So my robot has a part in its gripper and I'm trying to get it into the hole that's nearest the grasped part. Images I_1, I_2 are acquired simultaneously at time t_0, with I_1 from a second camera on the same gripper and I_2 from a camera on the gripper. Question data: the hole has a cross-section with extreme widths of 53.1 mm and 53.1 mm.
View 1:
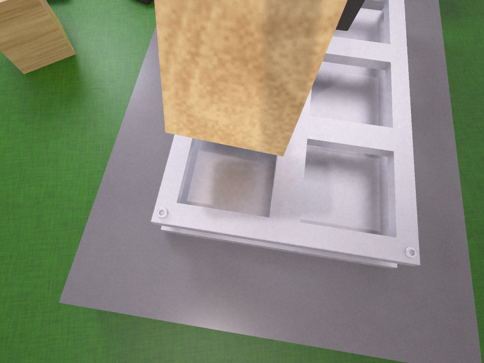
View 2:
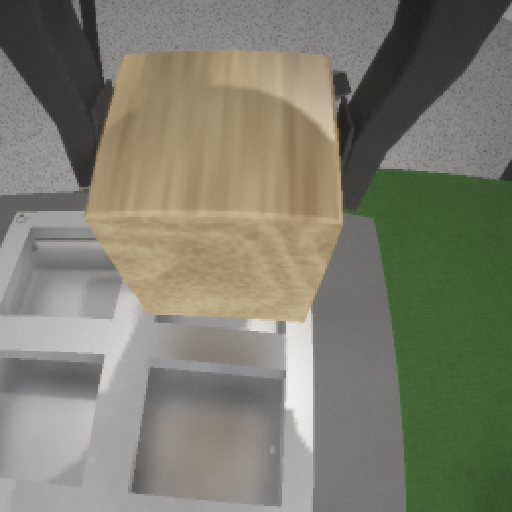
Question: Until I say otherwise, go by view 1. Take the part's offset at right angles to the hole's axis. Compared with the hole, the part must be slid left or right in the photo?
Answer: Left

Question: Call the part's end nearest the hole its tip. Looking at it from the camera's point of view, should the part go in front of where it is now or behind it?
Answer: front

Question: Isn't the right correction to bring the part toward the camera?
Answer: Yes

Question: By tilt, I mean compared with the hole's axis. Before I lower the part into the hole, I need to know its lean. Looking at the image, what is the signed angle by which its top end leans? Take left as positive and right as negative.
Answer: -8°

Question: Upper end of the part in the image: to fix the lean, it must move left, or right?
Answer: left

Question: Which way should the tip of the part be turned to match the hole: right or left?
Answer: Right

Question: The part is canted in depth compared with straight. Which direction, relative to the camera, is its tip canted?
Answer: Toward the camera

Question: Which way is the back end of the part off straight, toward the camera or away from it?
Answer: Away from the camera, by 16°.
